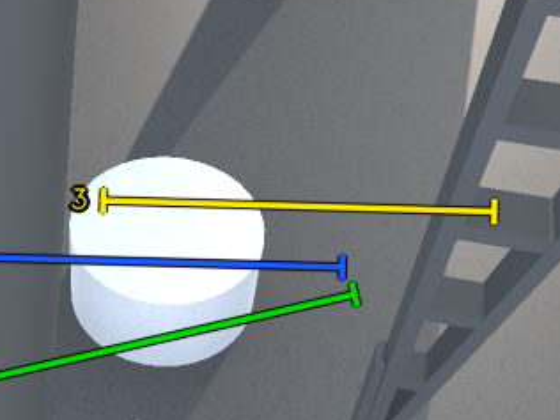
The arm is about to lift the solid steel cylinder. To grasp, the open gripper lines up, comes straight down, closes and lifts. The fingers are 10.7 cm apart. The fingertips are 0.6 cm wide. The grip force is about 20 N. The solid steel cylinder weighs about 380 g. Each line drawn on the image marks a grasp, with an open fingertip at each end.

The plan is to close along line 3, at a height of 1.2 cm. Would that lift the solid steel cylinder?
No.
